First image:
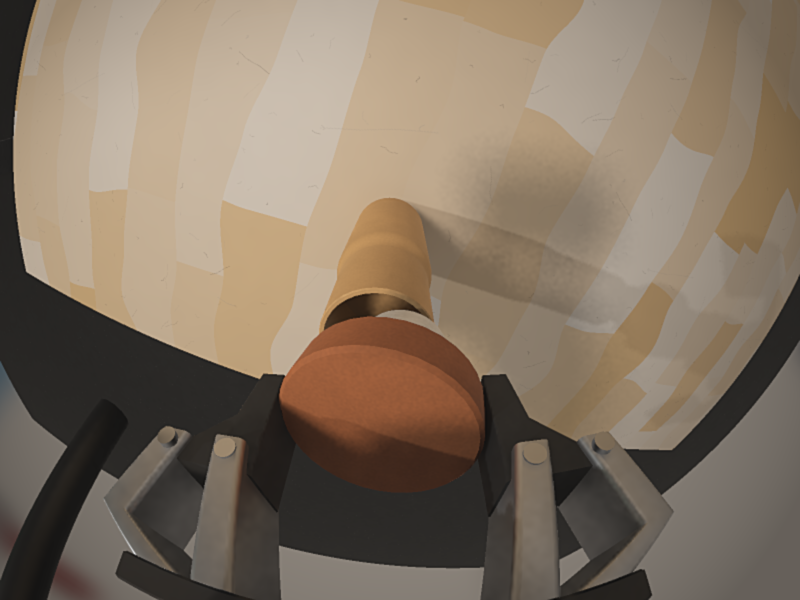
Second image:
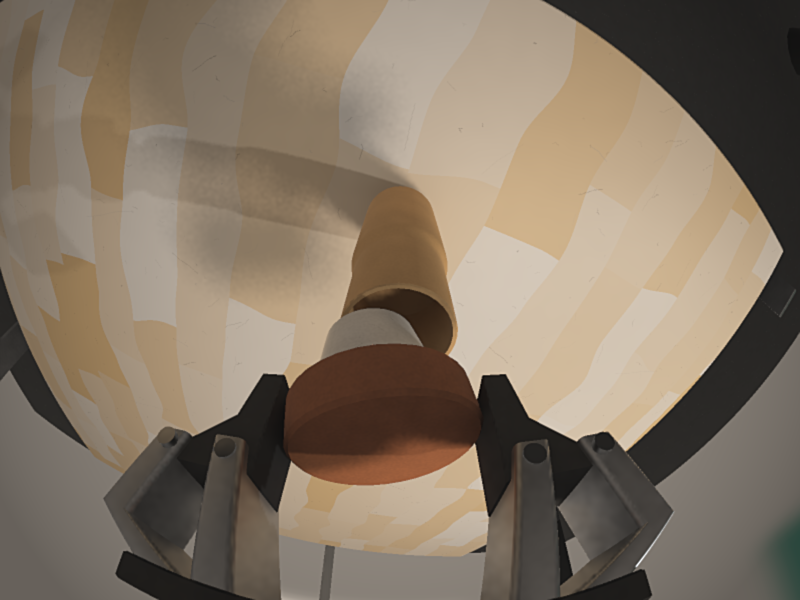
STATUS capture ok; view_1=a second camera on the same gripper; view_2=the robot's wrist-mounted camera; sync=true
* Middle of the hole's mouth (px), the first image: x=376, y=340
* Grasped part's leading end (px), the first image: x=403, y=349
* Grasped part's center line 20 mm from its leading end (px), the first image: x=389, y=392
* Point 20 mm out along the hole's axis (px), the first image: x=371, y=386
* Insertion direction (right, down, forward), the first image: [0.01, -0.50, 0.87]
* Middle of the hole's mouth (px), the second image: x=398, y=335
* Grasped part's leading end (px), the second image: x=370, y=343
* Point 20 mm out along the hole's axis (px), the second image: x=397, y=383
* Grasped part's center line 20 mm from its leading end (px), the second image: x=378, y=397
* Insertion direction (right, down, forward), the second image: [0.01, -0.54, 0.84]
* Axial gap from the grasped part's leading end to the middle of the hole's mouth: 0.4 cm
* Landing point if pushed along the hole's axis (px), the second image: x=371, y=334
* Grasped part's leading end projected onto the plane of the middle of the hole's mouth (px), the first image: x=403, y=341
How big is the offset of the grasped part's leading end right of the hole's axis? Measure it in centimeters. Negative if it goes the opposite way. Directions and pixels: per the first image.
0.8
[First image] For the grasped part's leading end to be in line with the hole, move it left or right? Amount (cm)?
0.8 cm left
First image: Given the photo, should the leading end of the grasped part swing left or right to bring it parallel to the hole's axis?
Left
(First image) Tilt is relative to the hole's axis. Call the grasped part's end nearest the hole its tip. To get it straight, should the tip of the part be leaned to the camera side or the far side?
Lean it 5° to the camera side.
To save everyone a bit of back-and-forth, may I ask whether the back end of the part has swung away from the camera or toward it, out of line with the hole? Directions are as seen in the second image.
Away
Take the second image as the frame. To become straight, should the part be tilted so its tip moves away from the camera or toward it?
It should be tilted so its tip moves away from the camera.
